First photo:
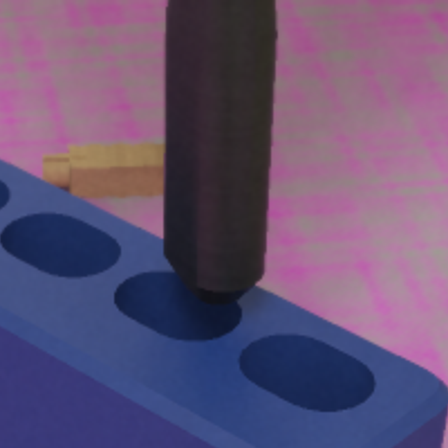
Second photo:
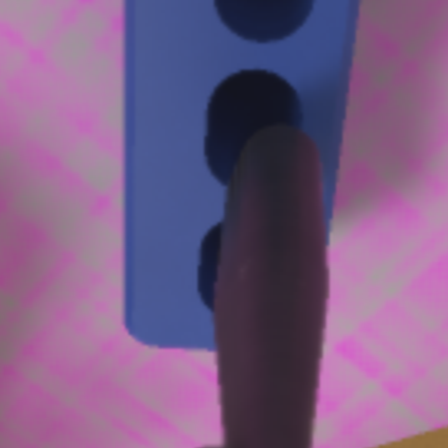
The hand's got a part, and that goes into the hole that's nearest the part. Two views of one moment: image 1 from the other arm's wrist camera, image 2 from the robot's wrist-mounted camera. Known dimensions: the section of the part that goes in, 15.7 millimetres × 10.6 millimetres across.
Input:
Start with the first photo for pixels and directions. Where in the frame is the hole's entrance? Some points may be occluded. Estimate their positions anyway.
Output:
(177, 305)
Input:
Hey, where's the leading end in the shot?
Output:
(212, 286)
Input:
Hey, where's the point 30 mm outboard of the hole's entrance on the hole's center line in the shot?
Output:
(187, 96)
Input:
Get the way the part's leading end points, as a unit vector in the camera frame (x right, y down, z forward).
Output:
[0.05, 0.74, 0.68]
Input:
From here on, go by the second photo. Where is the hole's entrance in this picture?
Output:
(252, 133)
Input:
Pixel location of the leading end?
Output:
(272, 167)
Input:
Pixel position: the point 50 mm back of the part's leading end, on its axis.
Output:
(269, 376)
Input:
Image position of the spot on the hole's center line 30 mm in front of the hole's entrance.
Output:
(251, 239)
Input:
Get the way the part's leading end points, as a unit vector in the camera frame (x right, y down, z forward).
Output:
[0.05, -0.55, 0.83]
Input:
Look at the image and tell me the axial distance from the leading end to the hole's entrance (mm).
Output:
3.1 mm
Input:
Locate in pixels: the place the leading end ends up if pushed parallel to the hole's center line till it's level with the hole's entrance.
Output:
(272, 157)
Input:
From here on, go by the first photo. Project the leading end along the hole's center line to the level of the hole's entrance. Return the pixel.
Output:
(211, 305)
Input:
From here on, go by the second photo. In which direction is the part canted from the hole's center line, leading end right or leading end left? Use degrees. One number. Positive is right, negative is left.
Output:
1
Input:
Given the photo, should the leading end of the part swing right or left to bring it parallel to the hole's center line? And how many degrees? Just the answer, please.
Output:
left, 1 degree
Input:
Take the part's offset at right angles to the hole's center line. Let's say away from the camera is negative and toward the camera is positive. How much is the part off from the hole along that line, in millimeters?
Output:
-3.6 mm
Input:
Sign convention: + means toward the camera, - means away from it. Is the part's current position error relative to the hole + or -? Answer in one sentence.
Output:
The error is -.
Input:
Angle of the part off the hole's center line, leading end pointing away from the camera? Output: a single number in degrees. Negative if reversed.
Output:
1
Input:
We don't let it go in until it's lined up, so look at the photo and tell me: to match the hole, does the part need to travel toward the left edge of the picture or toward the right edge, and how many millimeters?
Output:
Toward the left edge, 2.7 mm
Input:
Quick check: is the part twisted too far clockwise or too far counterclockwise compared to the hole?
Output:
clockwise
